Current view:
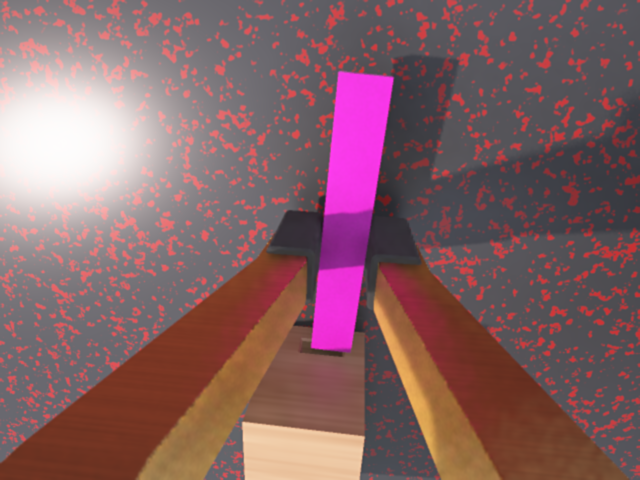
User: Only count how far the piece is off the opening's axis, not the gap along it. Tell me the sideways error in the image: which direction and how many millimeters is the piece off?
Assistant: Right, 2.7 mm

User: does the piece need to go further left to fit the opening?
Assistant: yes

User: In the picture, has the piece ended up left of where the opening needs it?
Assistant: No

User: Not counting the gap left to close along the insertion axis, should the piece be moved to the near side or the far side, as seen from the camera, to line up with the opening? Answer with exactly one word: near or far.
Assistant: far

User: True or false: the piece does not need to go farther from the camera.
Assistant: False

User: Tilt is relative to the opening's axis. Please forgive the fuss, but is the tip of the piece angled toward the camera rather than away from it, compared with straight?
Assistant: No

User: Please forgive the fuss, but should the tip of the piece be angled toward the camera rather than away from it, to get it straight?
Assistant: Yes

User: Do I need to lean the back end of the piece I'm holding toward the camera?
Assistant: No.

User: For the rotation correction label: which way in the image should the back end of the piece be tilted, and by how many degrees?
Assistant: Left, 3°

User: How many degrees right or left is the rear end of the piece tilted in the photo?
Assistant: 3° right.
